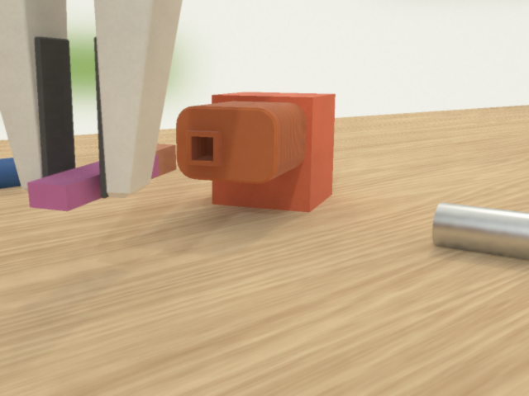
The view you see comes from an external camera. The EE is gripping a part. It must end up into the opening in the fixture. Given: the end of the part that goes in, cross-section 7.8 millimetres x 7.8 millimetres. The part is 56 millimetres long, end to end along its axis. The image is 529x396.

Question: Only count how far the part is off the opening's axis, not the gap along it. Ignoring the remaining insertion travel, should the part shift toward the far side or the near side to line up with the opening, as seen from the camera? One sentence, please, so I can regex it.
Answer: It should shift toward the far side.
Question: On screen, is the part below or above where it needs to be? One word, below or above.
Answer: above
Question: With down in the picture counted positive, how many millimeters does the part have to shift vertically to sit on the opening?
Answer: 0.8 mm
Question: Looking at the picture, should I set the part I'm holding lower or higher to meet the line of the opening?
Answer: lower
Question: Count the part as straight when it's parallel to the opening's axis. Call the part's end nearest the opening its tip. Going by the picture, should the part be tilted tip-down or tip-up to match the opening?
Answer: tip-down
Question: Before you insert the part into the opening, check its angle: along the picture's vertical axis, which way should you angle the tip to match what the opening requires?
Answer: Down
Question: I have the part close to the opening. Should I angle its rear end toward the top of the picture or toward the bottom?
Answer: Top
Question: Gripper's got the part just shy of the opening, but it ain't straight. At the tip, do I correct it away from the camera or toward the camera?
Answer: Away
